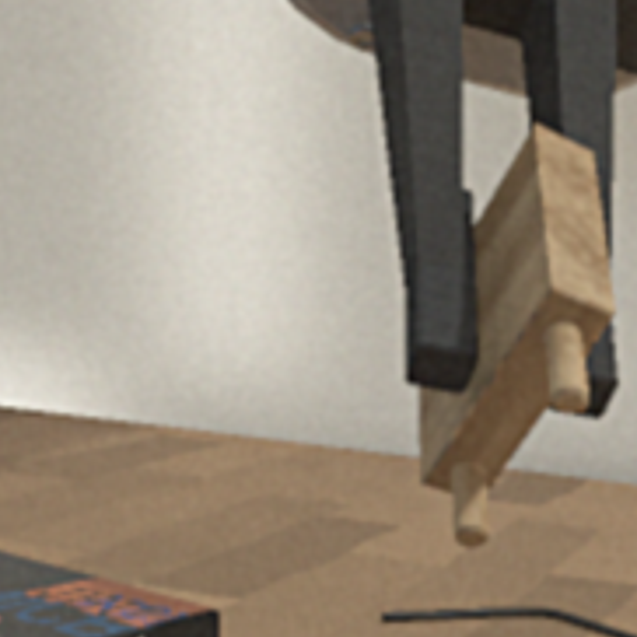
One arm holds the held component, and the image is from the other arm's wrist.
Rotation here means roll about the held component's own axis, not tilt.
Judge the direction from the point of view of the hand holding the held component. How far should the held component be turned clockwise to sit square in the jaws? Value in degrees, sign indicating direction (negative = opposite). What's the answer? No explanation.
+13
